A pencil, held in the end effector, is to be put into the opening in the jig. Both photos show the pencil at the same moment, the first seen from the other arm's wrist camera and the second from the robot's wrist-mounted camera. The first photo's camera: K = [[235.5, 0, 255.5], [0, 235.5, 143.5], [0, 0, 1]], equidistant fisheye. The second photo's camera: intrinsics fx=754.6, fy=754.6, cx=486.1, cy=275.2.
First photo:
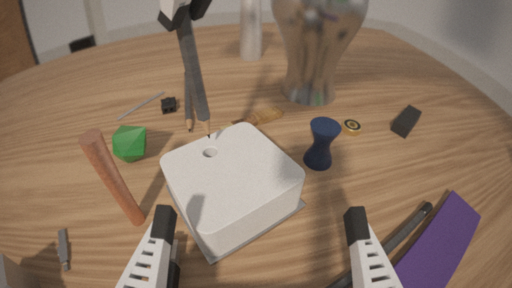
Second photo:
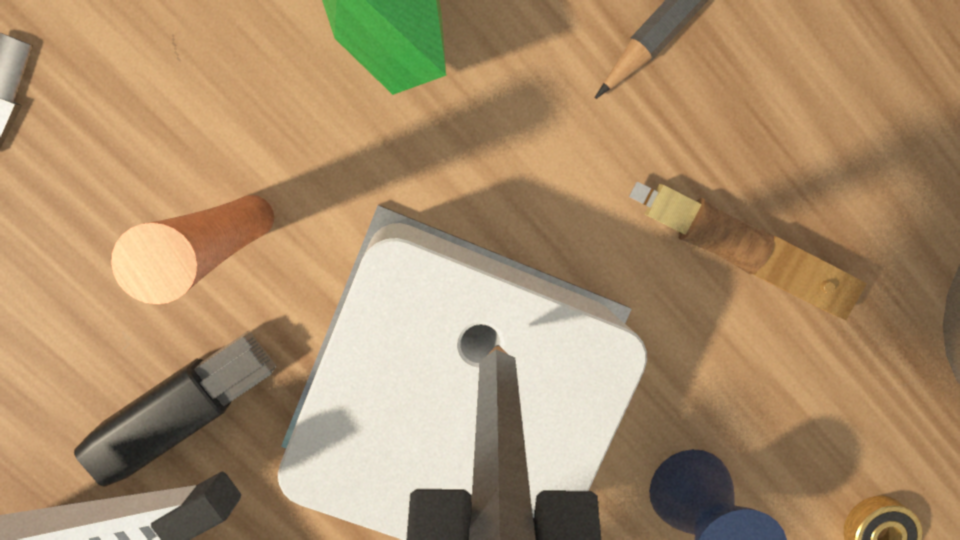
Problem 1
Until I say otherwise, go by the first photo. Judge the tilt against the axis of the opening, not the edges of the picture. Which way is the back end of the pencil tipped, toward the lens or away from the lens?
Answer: Toward the lens
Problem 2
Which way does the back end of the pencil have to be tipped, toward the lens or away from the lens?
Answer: Away from the lens
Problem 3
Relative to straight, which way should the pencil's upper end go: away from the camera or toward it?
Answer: Its upper end should go away from the camera.
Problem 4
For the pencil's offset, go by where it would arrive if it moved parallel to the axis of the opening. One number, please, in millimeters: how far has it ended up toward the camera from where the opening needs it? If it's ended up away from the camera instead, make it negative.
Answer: -3.3 mm
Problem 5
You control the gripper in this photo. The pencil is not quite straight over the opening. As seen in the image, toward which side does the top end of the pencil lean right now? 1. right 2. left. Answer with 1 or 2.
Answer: 2
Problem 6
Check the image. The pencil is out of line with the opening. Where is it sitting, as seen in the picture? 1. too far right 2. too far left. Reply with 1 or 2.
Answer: 1
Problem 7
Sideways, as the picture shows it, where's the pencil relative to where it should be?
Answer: Too far right
